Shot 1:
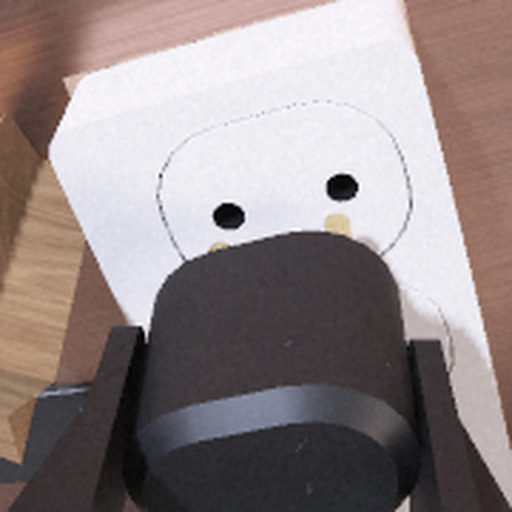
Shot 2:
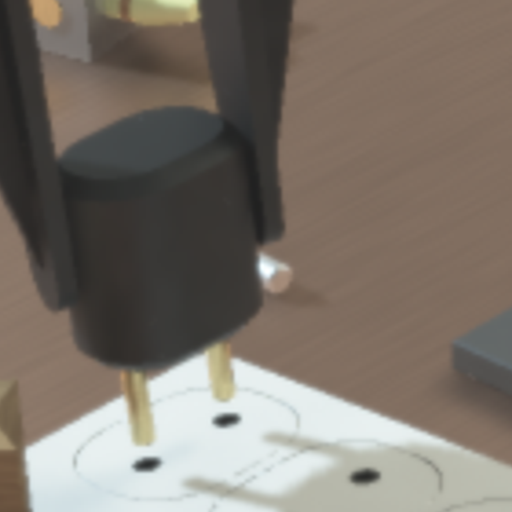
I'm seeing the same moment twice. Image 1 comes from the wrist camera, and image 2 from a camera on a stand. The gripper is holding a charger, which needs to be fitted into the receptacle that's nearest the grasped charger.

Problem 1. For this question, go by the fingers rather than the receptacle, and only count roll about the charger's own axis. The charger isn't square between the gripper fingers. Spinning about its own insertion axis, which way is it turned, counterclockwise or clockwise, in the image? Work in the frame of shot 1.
counterclockwise
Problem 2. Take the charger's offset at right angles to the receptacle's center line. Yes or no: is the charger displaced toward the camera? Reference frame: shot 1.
No
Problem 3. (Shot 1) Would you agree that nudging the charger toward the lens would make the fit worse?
No
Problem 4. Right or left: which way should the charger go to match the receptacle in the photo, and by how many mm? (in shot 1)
Right, 0.9 mm
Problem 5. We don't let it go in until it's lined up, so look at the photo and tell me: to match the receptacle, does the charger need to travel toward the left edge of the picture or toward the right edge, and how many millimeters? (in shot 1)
Toward the right edge, 0.9 mm
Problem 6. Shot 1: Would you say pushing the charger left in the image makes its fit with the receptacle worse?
Yes
